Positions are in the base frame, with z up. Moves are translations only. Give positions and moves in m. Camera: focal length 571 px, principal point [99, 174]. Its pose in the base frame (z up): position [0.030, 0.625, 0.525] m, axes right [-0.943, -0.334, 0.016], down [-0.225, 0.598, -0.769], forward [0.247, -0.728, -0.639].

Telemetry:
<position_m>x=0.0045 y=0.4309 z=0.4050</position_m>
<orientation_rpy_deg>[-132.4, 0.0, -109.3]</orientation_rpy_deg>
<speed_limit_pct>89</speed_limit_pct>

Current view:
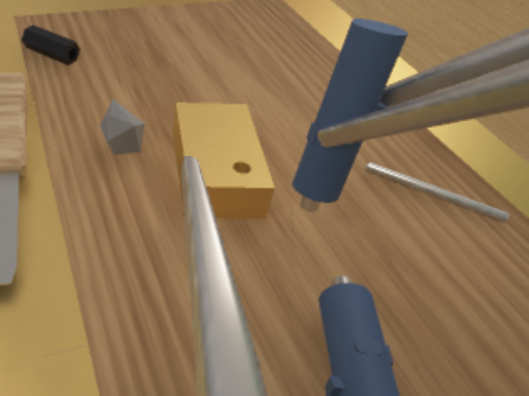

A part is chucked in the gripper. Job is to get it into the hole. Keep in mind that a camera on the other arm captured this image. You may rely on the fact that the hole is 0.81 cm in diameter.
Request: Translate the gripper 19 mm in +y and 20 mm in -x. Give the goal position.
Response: x=-0.0155 y=0.4499 z=0.4050
